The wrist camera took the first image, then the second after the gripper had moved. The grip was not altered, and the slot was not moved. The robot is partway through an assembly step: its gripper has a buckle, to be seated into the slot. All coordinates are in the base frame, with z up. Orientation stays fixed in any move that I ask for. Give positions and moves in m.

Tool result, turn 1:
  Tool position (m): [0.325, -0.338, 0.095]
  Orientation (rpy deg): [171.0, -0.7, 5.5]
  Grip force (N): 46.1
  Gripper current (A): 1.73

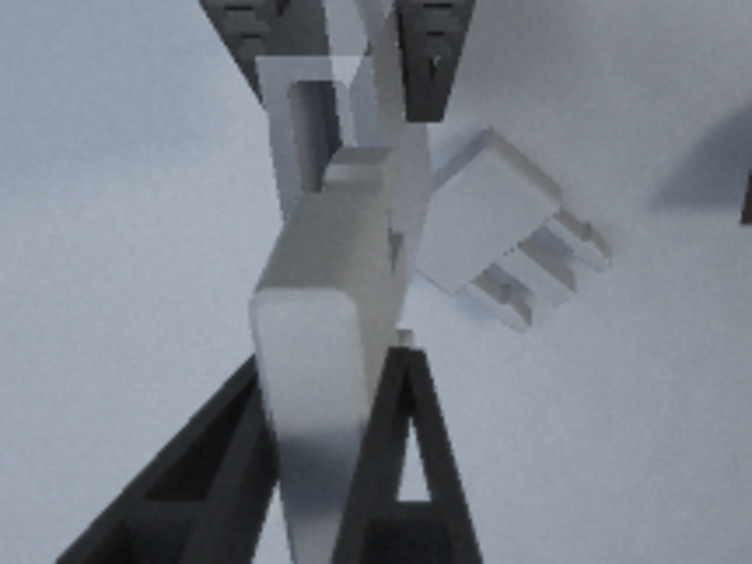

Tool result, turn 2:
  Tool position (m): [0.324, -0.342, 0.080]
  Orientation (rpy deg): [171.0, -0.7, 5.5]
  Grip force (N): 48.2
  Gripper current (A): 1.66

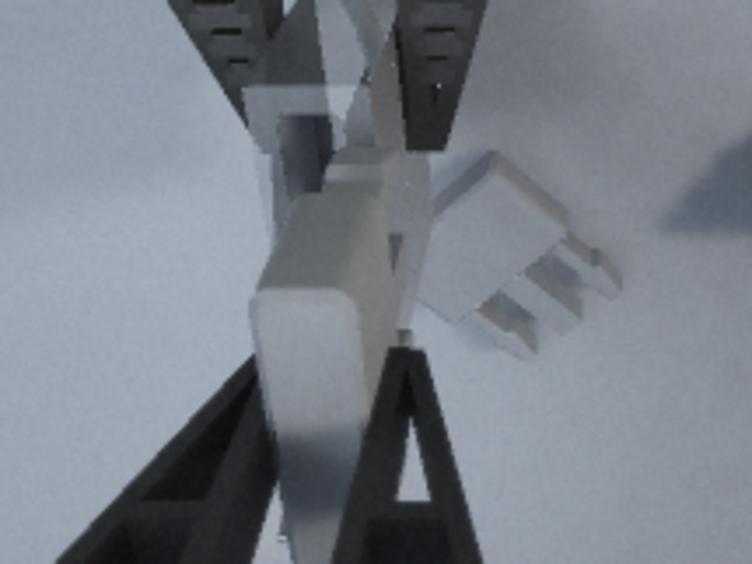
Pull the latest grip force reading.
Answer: 48.2 N

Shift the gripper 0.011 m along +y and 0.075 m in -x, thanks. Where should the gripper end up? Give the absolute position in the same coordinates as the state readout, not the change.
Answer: [0.249, -0.331, 0.080]

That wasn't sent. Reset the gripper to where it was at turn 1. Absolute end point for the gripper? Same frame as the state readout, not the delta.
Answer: [0.325, -0.338, 0.095]
